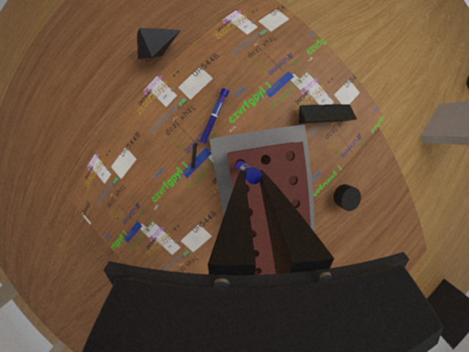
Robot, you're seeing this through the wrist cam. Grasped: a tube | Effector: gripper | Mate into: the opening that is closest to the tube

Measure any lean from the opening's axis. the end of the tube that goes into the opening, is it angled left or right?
left

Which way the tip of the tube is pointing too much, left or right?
It points too much to the left.
